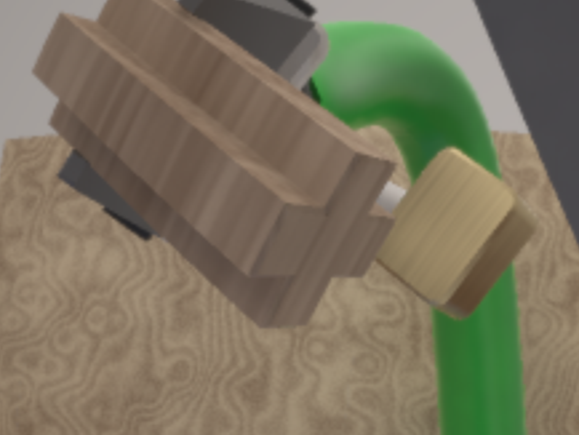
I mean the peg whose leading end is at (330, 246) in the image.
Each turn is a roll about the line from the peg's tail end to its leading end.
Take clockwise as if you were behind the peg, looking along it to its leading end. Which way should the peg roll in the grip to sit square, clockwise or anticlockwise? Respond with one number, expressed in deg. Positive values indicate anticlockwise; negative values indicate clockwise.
13
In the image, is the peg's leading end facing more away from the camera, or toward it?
toward
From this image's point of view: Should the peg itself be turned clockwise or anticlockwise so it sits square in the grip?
clockwise
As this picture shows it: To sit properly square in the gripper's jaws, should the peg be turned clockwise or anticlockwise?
clockwise
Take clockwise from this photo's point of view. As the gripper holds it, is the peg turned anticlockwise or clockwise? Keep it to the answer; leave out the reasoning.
anticlockwise
